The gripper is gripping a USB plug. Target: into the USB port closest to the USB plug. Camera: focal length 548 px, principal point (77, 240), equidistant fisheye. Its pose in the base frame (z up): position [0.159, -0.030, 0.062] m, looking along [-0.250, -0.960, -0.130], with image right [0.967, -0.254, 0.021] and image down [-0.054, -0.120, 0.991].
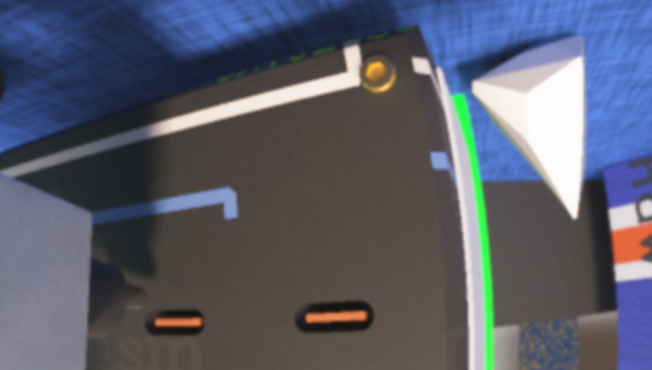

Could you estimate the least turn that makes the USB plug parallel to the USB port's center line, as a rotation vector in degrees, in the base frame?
[0, 0, 0]
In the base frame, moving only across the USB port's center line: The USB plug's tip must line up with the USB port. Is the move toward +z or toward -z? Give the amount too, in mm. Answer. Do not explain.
4 mm +z
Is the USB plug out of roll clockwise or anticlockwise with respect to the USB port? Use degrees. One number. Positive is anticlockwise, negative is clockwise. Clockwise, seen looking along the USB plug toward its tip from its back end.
-18
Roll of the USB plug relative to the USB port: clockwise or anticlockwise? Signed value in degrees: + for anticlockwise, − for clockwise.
-18
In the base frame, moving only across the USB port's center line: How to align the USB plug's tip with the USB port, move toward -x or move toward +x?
+x
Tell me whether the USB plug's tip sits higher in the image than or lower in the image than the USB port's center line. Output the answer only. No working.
Higher
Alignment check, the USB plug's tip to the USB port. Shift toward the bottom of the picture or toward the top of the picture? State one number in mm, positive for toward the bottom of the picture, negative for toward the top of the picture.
4
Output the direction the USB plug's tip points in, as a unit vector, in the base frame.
[0.49, -0.87, 0.00]
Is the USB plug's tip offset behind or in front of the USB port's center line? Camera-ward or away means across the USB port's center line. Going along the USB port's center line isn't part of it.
Behind
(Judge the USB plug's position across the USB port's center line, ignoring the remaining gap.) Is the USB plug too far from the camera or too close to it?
Too far from the camera, by 5 mm.
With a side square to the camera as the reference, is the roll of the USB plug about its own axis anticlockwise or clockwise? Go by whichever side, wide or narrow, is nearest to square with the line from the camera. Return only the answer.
Clockwise
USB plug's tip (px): (121, 291)
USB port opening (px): (173, 322)
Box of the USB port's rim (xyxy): [144, 309, 204, 335]
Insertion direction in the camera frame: [0.70, 0.08, 0.71]
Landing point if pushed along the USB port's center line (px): (141, 291)
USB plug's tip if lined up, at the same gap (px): (154, 324)
